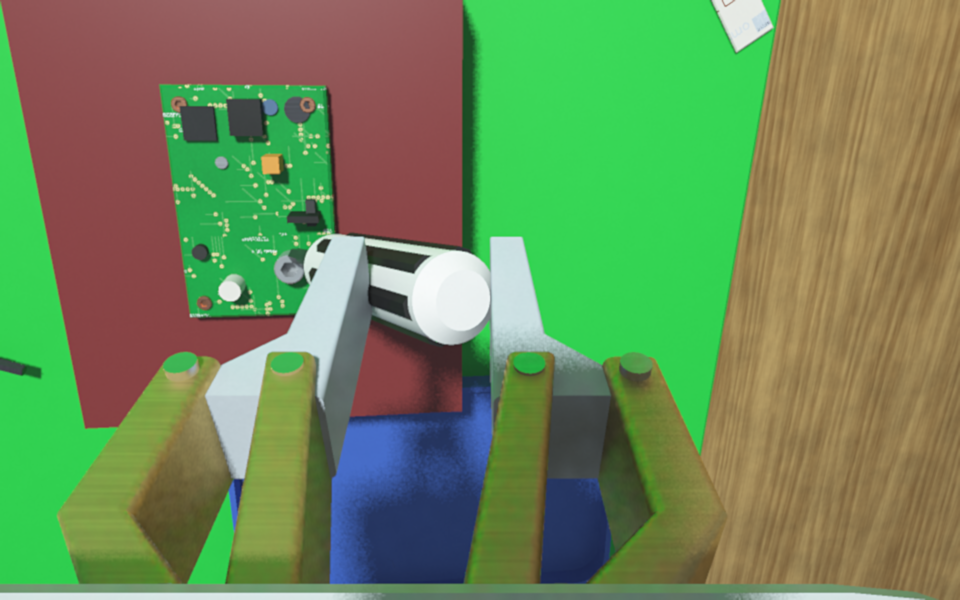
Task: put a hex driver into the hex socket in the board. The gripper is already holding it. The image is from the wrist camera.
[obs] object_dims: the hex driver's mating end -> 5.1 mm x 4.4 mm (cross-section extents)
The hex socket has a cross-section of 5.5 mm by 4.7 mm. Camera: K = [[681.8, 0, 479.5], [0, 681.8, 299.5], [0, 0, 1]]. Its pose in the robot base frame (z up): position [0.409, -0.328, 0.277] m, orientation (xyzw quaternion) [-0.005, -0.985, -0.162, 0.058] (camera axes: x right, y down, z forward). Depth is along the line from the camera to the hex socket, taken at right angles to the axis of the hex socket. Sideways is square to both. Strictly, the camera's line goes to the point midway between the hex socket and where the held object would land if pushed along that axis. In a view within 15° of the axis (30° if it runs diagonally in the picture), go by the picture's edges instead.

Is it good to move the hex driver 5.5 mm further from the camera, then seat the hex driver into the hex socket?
No. Swing the hex driver's tail end 15° to the left and 20° further from the camera, pivoting on its leading end. Then make that move, and slide it straight in.
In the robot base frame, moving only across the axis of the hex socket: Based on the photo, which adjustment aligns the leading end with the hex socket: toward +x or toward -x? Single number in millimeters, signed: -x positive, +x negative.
-2.5
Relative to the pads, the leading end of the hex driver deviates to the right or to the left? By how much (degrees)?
30° left
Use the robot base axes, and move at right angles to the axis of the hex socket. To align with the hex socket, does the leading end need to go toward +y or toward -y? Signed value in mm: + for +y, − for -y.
4.9
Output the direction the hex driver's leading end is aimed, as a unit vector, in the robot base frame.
[0.39, 0.16, -0.91]
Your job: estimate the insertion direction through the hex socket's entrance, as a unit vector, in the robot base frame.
[0.00, 0.00, -1.00]
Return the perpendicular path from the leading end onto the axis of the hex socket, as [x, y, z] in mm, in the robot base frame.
[2.5, 4.9, 0.0]
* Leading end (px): [295, 255]
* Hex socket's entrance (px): [289, 269]
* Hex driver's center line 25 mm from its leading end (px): [319, 261]
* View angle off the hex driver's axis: 15°
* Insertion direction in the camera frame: [-0.12, -0.32, 0.94]
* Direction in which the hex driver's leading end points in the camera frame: [-0.50, -0.13, 0.86]
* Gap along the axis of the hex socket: 1.0 mm
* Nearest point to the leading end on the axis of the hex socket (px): [288, 270]
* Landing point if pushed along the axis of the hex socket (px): [296, 254]
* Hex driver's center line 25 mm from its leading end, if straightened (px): [283, 278]
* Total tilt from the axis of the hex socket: 25°
